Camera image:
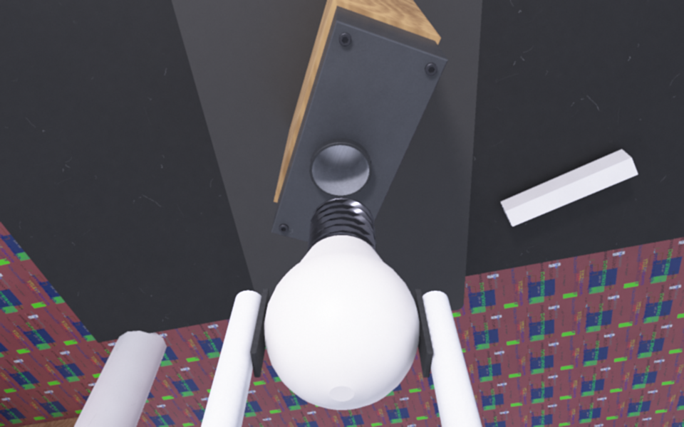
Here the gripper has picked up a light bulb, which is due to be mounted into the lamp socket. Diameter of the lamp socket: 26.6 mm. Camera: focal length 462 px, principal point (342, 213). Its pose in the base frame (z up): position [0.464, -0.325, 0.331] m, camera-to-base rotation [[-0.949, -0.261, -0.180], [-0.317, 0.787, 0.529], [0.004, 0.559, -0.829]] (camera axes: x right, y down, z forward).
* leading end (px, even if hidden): (342, 222)
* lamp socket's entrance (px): (340, 171)
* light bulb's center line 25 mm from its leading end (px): (342, 262)
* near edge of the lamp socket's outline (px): (340, 145)
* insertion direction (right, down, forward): [0.00, -0.56, 0.83]
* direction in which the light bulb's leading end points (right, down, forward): [0.00, -0.56, 0.83]
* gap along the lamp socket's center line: 37.6 mm
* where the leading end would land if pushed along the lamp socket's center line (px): (341, 176)
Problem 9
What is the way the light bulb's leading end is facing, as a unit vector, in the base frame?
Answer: [0.00, 0.00, -1.00]
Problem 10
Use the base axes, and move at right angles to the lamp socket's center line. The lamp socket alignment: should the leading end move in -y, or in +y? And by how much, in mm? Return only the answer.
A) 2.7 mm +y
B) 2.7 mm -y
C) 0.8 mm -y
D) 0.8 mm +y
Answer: B
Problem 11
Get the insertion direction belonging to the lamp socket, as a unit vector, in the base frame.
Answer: [0.00, 0.00, -1.00]
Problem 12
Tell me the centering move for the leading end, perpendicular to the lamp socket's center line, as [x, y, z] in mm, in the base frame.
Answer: [1.5, -2.7, 0.0]
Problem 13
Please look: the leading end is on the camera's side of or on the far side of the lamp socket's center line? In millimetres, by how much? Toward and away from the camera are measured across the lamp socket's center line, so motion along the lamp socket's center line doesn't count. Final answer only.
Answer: 3.0 mm to the far side
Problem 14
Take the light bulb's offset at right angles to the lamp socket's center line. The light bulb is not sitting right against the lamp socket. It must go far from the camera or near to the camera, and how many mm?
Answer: Near to the camera, by 3.0 mm.
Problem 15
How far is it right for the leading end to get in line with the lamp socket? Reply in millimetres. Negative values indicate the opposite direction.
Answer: -0.5
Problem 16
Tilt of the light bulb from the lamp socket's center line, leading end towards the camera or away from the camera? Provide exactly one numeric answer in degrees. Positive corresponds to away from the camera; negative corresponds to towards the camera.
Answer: 0
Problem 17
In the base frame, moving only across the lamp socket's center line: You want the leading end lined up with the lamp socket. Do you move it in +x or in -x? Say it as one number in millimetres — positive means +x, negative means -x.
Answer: +1.5
